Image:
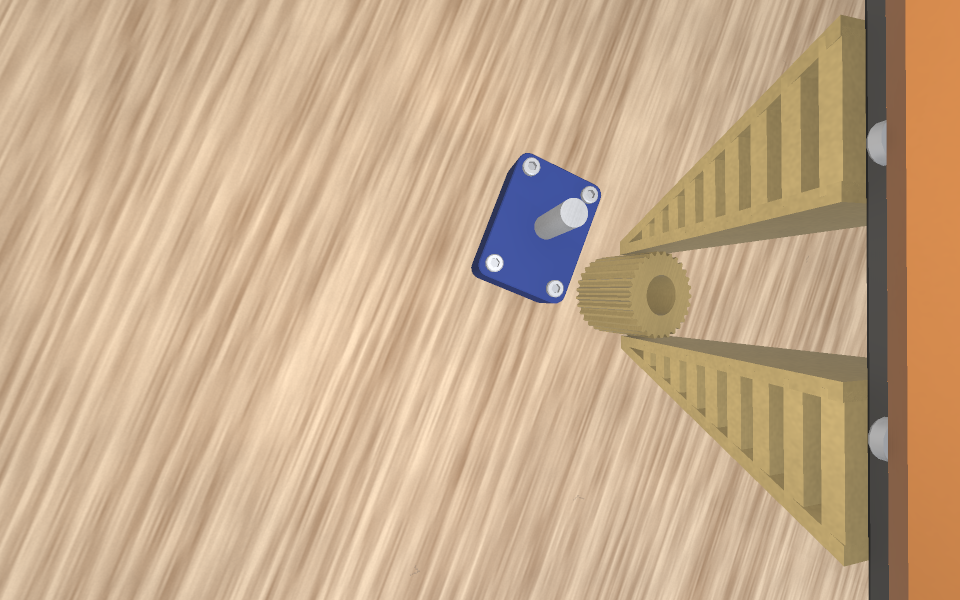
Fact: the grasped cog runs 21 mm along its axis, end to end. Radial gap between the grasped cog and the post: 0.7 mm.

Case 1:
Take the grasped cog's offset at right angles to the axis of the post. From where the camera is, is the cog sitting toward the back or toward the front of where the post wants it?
back
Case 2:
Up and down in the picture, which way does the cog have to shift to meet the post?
Up
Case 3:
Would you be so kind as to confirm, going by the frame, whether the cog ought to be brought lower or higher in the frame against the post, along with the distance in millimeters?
Higher, 28 mm
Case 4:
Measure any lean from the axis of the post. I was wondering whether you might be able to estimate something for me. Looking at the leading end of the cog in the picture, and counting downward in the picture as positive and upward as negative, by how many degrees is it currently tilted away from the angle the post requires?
-4°
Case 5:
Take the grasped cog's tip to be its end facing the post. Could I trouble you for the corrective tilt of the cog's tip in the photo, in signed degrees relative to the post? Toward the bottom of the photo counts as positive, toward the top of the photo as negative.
+4°
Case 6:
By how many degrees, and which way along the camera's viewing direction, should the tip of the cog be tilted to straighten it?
12° away from the camera
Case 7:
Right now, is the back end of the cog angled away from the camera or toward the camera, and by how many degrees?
Away from the camera, 12 degrees
